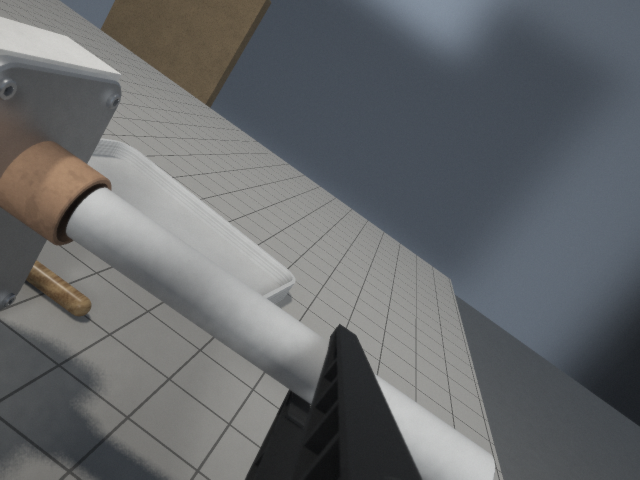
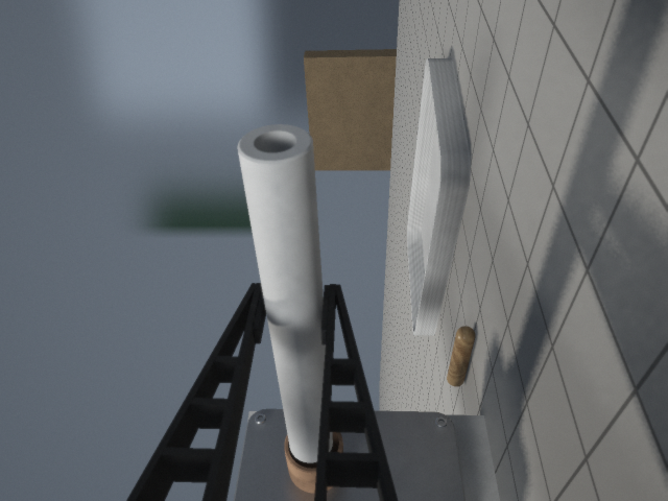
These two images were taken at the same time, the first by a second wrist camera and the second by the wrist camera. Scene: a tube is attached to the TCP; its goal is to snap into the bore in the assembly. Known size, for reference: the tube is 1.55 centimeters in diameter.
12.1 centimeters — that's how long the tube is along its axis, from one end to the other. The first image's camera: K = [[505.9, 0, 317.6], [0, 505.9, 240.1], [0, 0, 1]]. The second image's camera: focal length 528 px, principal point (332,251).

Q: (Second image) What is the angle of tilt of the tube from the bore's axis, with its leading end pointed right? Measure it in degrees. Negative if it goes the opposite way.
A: 0

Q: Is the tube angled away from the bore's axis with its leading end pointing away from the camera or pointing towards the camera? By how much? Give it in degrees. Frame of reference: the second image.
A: 0 degrees

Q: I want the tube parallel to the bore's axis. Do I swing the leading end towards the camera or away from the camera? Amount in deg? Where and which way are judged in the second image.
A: 0 degrees
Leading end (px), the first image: (88,212)
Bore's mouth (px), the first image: (83,212)
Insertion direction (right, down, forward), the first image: [-0.82, -0.57, 0.00]
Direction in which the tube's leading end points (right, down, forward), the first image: [-0.82, -0.57, -0.01]
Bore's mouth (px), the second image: (313,443)
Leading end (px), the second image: (311,442)
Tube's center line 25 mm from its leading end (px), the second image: (306,403)
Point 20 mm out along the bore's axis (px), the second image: (310,413)
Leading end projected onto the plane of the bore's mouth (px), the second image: (311,443)
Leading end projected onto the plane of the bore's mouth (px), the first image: (85,210)

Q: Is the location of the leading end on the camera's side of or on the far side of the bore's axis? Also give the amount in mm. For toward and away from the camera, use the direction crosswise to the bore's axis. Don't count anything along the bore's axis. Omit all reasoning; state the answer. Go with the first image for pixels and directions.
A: 0.4 mm to the camera's side
